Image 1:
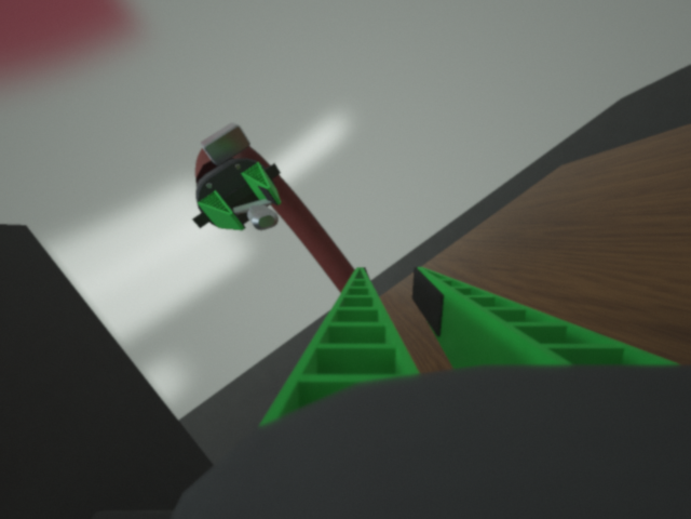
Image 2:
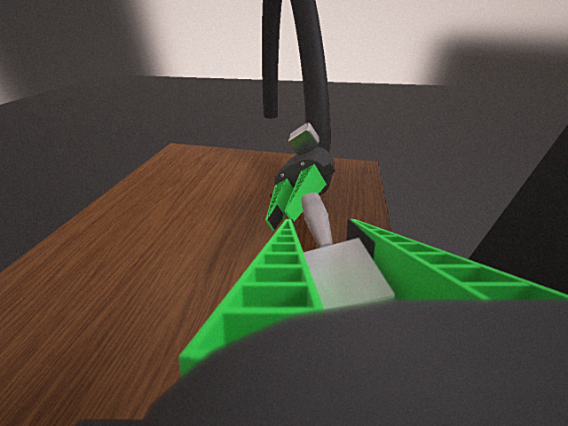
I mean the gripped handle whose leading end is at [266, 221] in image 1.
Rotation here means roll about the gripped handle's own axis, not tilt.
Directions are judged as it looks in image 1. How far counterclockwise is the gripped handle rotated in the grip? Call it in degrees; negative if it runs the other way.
-18
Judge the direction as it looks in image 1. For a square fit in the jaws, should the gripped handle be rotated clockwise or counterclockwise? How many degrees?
Counterclockwise, 18°
